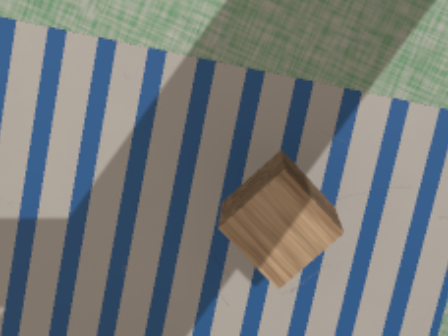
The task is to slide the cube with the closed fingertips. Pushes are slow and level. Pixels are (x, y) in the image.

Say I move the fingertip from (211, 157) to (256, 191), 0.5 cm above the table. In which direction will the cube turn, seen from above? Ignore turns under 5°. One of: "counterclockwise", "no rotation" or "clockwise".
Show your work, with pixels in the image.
In the image, it goes mostly right.
The center of mass is at (279, 216). Projected to the push's height, it's at (278, 208).
The push's line passes through the center of mass.
Pushing right, through the center of mass, slides it with almost no turn.
Answer: no rotation
